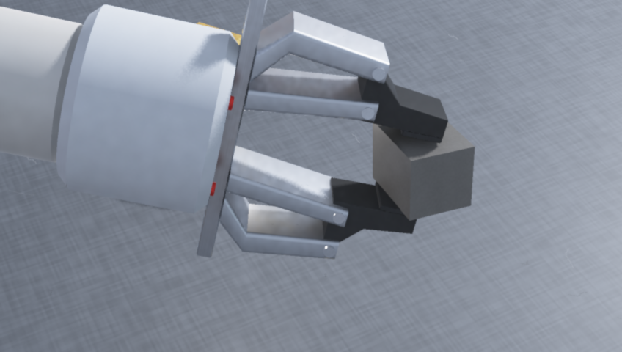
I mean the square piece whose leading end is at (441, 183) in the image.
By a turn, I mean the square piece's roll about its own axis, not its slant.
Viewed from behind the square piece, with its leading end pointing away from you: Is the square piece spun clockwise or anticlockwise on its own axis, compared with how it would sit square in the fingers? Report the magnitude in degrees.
16 degrees clockwise
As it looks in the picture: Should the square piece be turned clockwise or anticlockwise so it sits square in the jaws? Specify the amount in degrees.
16 degrees clockwise
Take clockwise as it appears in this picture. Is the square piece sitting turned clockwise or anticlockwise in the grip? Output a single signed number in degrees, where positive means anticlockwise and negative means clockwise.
+16
